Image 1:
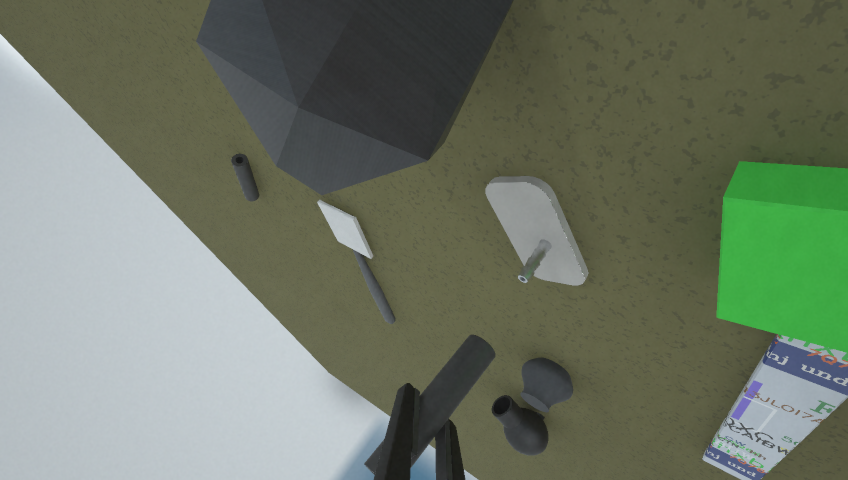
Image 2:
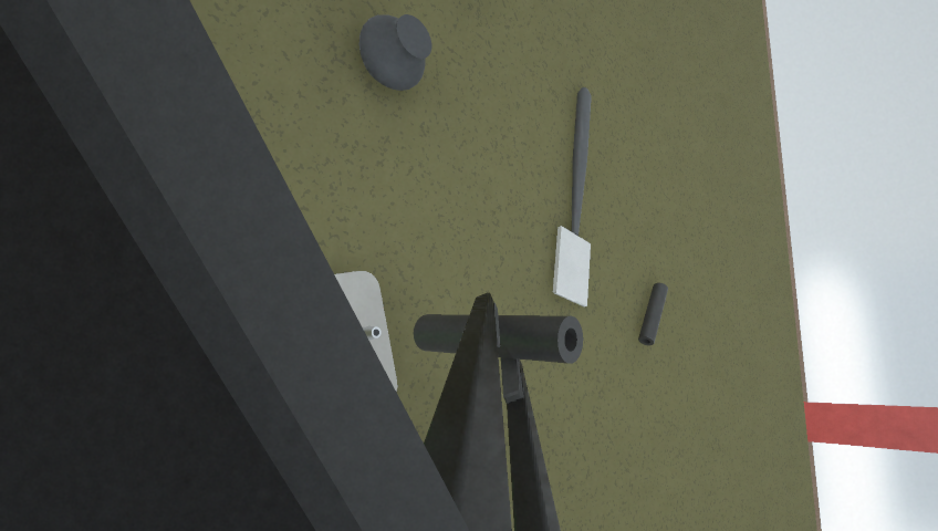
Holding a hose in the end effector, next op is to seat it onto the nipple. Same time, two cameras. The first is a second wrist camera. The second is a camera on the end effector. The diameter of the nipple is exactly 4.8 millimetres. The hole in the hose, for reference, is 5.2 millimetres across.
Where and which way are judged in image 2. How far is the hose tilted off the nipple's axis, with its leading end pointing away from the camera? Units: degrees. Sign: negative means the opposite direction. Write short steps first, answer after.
Leading end at [426, 332]
30 mm back along its center line: [507, 336]
If it were straight, that would be at [503, 326]
The difference has a component of 3.2 px farther from the camera
At about 2.72 px/mm, that's 3.2 / 2.72 = 1.2 mm
Its back end leans asin(1.2 / 30) = 2° that way, so its leading end points closer to the camera
Final answer: -2
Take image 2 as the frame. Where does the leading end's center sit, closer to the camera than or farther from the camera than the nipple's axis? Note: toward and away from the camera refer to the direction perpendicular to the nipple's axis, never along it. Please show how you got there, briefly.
Image 2: leading end at [426, 332], nipple at [376, 332]
Image 1: leading end at [482, 345], nipple at [522, 279]
Let g be the gap along the axis, d the offset away from image 2's camera, and s the offset downward in image 2
s ≈ 1.3 mm
In image 2 it looks 14.2 mm out along the axis: 0.55 g + 0.84 d - 0.01 s = 14.2
In image 1 it looks 24.6 mm out along the axis: 0.88 g + 0.26 d - 0.4 s = 24.6
Solving: g = 29.2 mm, d = -2.2 mm
Final answer: Closer
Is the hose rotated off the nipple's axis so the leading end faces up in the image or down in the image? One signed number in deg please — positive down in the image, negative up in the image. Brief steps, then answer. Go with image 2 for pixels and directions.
Leading end at [426, 332]
30 mm back along its center line: [507, 336]
If it were straight, that would be at [503, 326]
The difference has a component of 10.3 px down in the image
At about 4.08 px/mm, that's 10.3 / 4.08 = 2.5 mm
Its back end leans asin(2.5 / 30) = 5° that way, so its leading end points up in the image
Final answer: -5
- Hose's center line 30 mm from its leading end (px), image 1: [421, 422]
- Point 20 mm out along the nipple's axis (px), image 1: [493, 323]
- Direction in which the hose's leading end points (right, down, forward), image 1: [0.63, -0.64, 0.45]
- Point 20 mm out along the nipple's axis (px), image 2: [412, 329]
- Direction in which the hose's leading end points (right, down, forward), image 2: [-0.74, 0.05, 0.67]
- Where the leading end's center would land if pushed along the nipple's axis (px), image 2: [371, 336]
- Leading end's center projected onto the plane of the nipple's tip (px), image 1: [526, 278]
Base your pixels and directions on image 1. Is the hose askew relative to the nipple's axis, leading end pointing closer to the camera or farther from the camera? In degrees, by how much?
Farther, 3°
